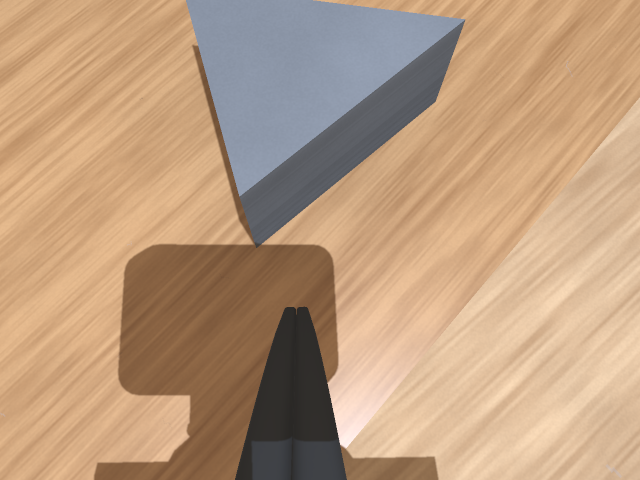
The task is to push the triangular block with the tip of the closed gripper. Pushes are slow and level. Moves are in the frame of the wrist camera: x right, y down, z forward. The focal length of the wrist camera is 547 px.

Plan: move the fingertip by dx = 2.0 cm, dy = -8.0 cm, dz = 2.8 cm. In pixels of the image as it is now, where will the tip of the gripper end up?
[366, 48]

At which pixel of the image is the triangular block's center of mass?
[299, 103]

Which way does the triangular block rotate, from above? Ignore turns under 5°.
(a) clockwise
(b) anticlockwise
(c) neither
b
